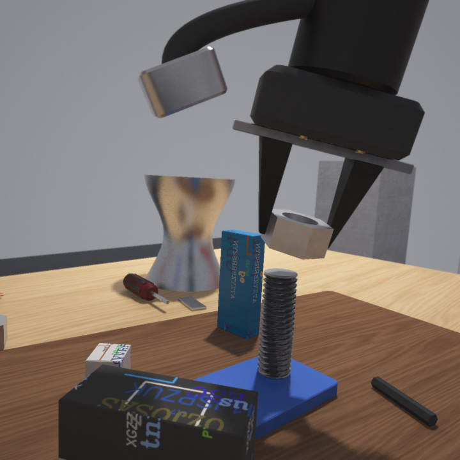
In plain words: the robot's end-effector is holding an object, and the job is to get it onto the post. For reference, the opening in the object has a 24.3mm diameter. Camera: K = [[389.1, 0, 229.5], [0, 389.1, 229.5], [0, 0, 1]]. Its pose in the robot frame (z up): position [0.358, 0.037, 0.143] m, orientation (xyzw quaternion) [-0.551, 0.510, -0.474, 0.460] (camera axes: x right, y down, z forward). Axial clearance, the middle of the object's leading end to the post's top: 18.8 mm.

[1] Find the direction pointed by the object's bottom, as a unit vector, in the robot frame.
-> [0.12, 0.19, -0.97]
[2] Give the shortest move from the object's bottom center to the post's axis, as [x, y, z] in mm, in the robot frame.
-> [7.8, 4.9, 0.0]
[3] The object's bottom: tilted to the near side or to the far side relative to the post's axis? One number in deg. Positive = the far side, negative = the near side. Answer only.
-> +6
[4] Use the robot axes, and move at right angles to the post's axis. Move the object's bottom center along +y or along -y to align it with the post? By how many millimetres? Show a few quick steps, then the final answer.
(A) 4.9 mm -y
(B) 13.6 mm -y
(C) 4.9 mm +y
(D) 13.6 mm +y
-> Move right ≈ -5.9 mm, along [-0.13, -0.99, 0.00]
Move to the far side ≈ 7.1 mm, along [0.99, -0.13, 0.00]
y: -5.9 × -0.99 + 7.1 × -0.13 = 4.9 mm
Answer: C
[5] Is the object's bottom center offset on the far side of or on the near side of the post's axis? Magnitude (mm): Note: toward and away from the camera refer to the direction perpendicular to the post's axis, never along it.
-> Hard to tell from this view: somewhere between 12.0 mm to the near side and 1.0 mm to the far side. A closer look or another angle would help.
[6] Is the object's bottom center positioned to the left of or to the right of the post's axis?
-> Right
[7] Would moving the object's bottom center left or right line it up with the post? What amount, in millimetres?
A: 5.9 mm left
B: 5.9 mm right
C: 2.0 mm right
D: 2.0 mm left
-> A
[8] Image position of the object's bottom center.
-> (291, 247)
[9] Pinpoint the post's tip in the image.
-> (280, 272)
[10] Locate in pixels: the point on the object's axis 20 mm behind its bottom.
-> (300, 219)
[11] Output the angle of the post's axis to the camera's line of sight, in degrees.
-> 77°
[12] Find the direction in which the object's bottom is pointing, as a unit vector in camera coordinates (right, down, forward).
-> [-0.24, 0.94, 0.25]
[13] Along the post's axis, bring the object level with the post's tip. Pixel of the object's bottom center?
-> (289, 275)
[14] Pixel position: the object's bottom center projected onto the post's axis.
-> (282, 245)
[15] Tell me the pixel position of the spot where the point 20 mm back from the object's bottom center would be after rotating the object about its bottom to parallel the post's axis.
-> (293, 217)
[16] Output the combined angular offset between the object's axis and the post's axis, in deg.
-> 13°
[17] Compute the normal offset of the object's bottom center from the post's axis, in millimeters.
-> 9.2 mm
